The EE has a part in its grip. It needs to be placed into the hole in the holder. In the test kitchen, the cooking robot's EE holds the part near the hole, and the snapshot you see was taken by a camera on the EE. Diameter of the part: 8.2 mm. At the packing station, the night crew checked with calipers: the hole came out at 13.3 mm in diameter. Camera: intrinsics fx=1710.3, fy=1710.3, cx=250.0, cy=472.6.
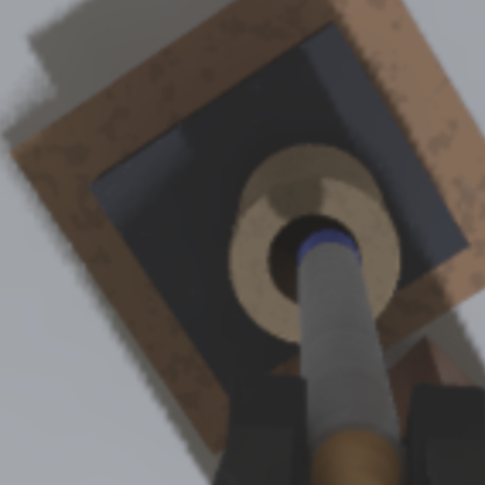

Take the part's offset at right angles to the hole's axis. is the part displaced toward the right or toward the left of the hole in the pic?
toward the right

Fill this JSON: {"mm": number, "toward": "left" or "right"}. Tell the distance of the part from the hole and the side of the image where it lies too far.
{"mm": 2, "toward": "right"}

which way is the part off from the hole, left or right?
right

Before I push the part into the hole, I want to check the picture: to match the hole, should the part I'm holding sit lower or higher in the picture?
lower

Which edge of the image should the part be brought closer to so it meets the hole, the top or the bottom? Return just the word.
bottom
